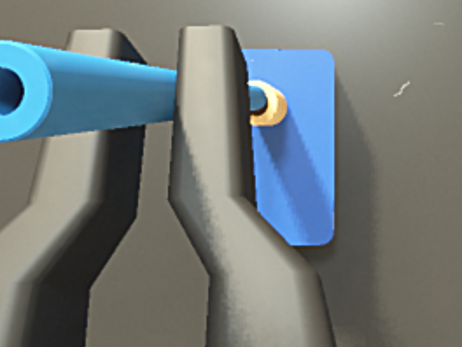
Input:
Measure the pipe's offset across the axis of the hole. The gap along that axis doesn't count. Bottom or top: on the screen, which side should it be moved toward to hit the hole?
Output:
bottom
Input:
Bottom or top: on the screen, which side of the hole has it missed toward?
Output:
top
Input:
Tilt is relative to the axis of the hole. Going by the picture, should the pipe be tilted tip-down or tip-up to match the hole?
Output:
tip-down
